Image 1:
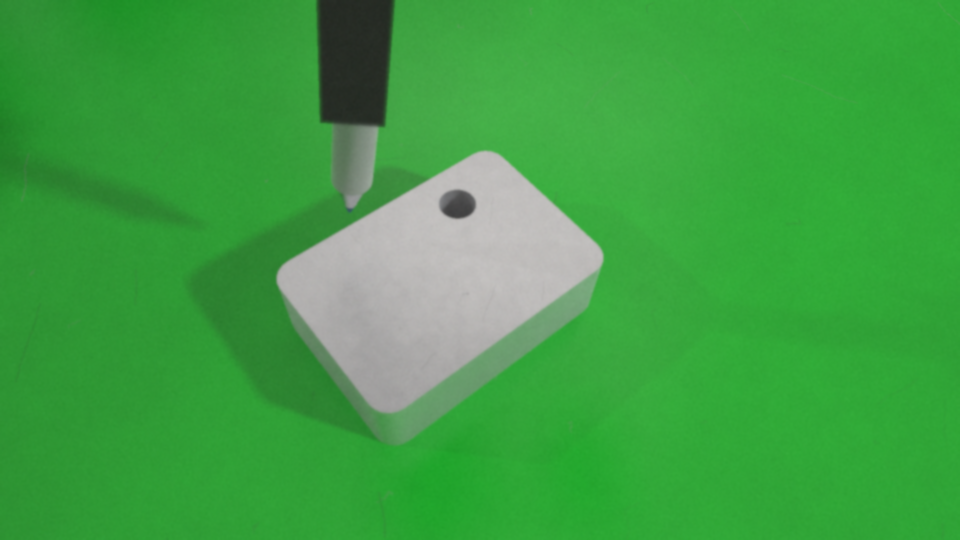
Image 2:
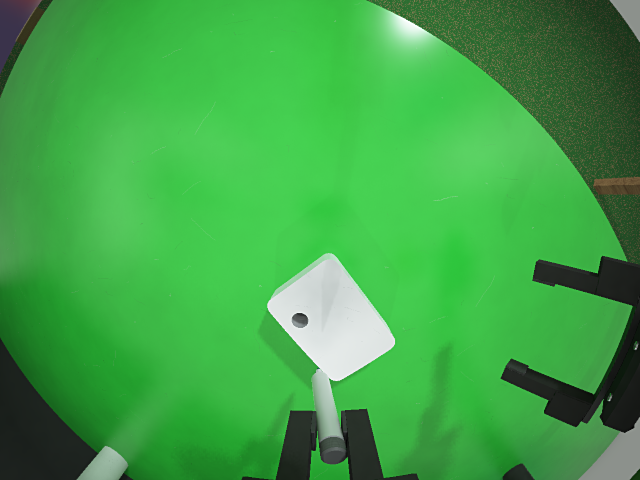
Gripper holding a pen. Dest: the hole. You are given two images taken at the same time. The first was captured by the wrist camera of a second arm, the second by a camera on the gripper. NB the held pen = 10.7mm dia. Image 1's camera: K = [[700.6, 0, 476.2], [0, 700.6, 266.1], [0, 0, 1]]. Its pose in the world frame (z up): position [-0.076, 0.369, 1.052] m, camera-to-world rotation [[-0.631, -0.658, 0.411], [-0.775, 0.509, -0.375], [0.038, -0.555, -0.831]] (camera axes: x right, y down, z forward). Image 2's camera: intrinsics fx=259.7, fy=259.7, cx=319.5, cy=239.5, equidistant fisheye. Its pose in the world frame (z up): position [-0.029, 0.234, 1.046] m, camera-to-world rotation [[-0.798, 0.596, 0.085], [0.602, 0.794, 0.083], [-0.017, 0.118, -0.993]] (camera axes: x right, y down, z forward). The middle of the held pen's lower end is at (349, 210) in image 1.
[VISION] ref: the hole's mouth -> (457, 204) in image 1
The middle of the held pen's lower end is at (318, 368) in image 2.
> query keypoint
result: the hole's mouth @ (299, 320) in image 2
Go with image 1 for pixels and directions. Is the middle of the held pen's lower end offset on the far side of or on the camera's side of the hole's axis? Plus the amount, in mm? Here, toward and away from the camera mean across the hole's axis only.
10.2 mm to the camera's side
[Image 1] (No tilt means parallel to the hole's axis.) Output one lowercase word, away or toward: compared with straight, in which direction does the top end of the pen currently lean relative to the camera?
toward
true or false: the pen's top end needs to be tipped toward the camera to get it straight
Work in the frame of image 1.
false
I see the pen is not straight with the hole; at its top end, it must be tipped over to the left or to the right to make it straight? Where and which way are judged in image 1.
It must be tipped to the left.
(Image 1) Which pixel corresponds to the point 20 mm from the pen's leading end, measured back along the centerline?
(352, 168)
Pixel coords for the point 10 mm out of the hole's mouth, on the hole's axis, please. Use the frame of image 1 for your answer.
(457, 182)
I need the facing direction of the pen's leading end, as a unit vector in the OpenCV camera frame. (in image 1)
[-0.19, 0.47, 0.86]
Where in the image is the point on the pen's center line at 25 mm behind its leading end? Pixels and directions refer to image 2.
(321, 386)
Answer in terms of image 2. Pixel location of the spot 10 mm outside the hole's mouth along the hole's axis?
(298, 326)
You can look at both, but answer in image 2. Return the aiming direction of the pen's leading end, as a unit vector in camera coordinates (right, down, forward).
[-0.08, 0.04, 1.00]
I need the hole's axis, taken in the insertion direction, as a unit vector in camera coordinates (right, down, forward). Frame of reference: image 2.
[0.02, -0.12, 0.99]
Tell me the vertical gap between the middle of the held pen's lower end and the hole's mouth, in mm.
12.9
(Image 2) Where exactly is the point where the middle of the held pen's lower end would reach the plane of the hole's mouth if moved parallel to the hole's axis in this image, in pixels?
(318, 358)
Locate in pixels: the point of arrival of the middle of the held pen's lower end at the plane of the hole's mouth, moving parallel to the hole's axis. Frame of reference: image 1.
(354, 238)
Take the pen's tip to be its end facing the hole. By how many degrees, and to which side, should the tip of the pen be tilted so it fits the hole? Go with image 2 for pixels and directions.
4° to the right
